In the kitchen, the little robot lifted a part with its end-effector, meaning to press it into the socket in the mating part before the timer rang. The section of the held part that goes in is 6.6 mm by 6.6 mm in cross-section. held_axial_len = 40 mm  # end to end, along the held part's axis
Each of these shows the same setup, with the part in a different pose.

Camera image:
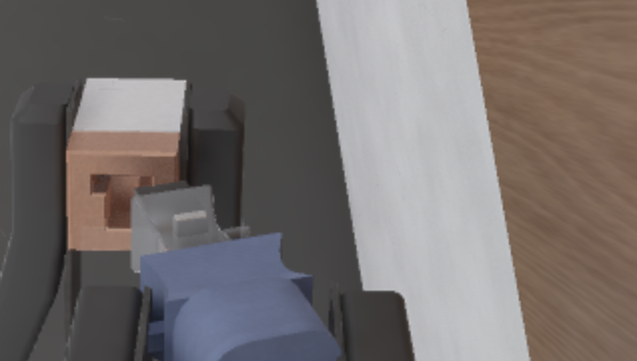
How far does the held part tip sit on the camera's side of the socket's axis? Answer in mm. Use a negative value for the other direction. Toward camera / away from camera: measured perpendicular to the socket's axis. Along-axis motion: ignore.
0.9
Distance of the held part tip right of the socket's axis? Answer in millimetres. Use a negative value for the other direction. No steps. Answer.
4.7
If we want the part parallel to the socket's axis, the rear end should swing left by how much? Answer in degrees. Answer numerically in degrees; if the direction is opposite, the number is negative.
20
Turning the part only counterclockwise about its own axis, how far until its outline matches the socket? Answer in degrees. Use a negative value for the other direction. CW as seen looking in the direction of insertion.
0

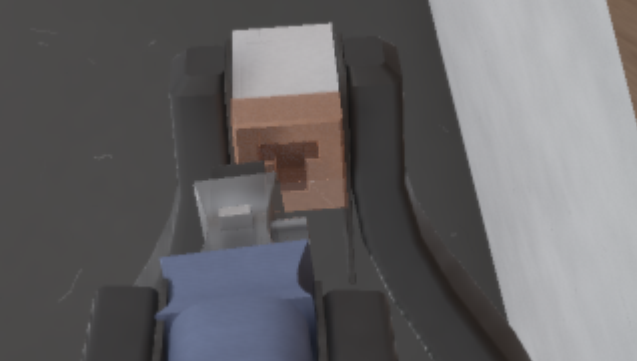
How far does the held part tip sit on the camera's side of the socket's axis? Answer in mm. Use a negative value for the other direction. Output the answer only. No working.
-0.1
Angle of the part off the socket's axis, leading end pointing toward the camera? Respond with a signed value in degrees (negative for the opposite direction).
0
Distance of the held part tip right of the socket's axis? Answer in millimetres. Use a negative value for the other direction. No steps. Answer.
-6.3
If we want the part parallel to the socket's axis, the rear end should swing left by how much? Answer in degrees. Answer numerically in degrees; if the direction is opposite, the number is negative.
0
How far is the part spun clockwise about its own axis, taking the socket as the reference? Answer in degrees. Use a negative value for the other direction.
-4

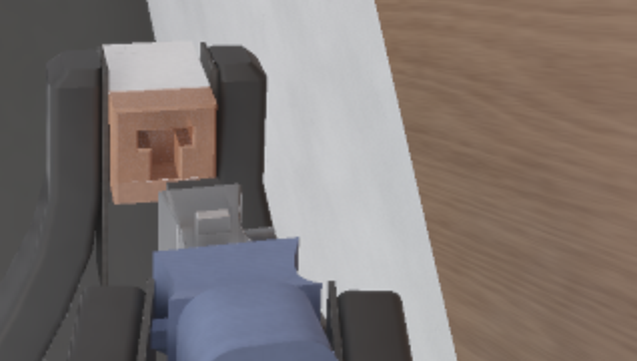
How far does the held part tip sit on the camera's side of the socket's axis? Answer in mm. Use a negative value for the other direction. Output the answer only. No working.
-0.5
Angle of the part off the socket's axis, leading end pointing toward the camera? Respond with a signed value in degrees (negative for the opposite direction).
3
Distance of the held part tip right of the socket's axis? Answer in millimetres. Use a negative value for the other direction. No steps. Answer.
1.4
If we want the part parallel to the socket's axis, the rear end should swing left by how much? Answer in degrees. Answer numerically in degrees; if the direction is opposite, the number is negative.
2
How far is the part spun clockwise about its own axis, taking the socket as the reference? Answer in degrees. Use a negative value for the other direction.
0

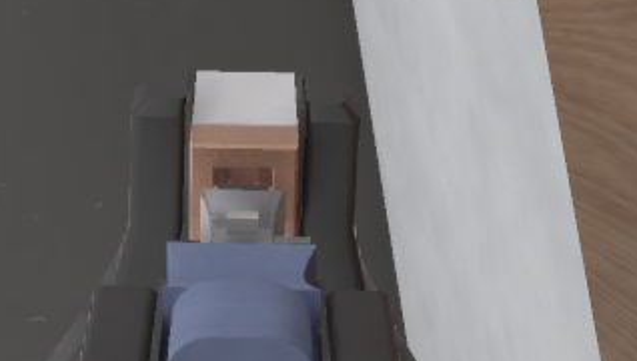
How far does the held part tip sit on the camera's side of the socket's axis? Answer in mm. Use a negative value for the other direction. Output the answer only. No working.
0.0
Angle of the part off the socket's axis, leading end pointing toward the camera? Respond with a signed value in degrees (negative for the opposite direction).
0
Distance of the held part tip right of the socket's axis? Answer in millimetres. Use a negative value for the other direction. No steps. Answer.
0.0
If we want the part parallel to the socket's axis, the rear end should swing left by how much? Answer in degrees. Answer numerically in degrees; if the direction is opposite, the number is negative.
0
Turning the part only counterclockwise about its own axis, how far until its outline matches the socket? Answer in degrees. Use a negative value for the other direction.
0

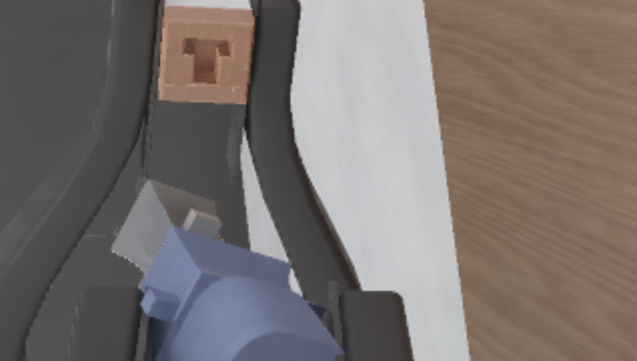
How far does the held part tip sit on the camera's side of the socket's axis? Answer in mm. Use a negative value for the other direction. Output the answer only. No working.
2.3
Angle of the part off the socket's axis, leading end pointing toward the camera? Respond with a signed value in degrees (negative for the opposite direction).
4
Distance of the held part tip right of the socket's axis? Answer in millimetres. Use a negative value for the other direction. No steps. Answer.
-10.2
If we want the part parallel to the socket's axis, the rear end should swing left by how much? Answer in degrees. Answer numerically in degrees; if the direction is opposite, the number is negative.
16
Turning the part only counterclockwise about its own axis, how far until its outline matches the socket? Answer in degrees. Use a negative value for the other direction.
24

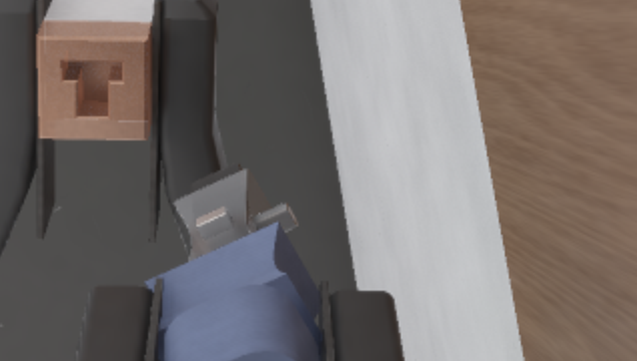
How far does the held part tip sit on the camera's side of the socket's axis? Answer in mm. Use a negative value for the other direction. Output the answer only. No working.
-9.4
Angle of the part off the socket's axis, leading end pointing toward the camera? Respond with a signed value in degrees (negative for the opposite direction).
7
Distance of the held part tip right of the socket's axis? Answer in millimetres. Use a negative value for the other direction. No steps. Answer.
18.5
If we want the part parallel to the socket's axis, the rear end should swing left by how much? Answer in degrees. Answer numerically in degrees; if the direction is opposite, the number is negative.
5
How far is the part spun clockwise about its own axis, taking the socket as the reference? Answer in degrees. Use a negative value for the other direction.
-27

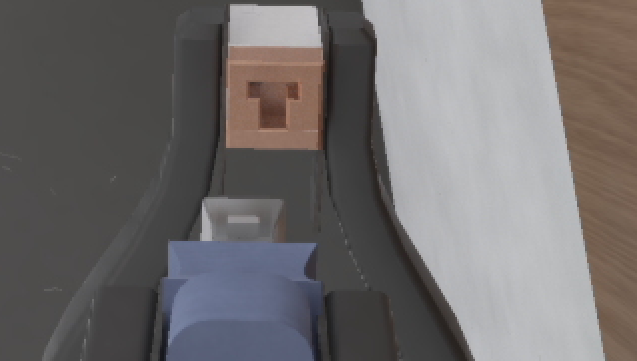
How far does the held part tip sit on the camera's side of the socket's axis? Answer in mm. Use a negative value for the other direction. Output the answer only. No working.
-2.0
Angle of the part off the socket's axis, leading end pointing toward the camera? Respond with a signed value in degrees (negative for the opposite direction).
-5
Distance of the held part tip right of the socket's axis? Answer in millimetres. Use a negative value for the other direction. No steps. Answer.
-4.2
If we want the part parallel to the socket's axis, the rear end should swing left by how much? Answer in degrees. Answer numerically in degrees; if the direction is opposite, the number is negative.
0
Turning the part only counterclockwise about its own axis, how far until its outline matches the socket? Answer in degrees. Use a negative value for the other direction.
0

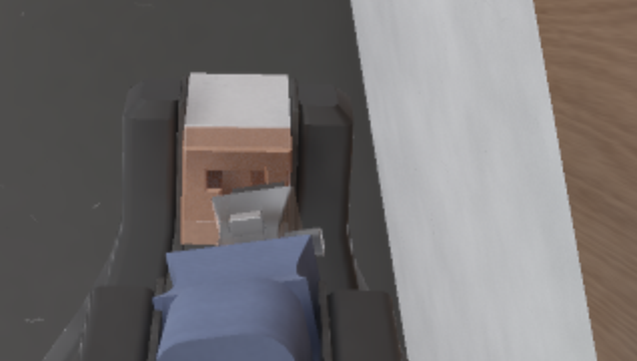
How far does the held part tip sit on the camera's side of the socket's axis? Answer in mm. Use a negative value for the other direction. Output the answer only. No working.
-0.1
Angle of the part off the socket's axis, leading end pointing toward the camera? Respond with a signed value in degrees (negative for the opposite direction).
0
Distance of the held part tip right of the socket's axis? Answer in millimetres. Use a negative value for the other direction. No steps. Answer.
3.5
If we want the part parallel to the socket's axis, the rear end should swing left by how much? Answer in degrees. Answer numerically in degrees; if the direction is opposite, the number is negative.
-5
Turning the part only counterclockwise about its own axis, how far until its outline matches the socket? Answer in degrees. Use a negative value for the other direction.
-12
